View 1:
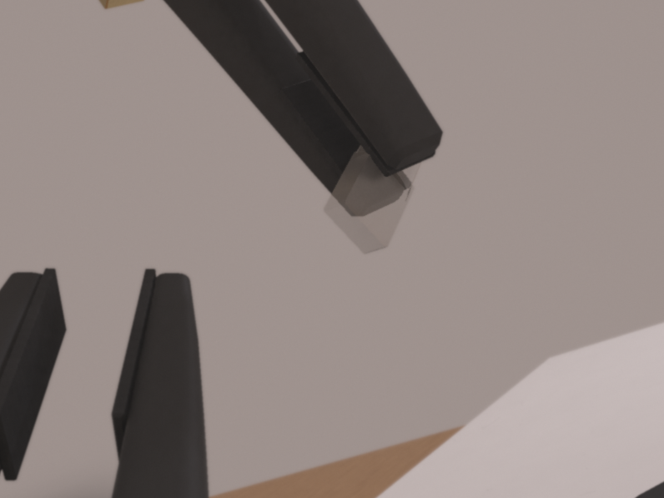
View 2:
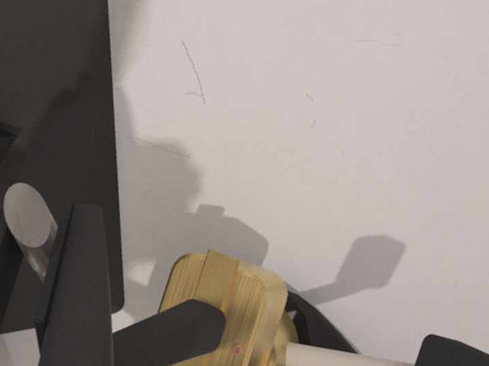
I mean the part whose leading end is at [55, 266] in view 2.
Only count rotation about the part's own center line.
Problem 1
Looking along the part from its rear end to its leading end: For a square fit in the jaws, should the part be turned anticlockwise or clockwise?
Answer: Clockwise
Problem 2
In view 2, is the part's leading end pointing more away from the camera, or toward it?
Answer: Away
